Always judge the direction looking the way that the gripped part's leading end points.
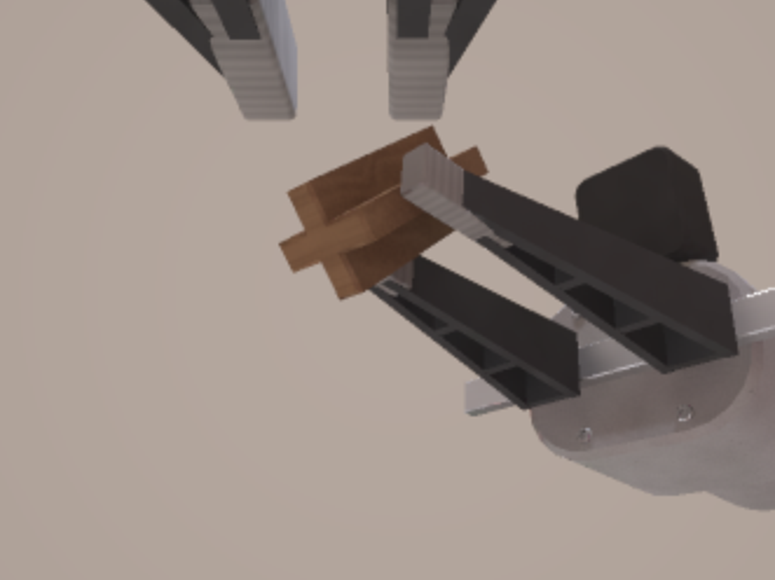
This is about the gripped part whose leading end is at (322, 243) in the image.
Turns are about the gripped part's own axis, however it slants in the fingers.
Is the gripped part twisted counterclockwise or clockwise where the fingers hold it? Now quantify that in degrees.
counterclockwise, 4°
